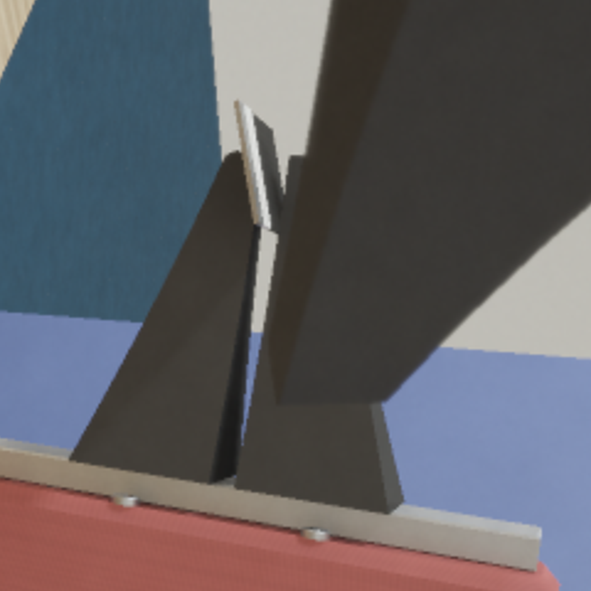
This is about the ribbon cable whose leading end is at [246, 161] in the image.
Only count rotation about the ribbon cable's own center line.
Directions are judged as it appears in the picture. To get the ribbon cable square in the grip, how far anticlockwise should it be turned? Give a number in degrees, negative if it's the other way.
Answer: -17
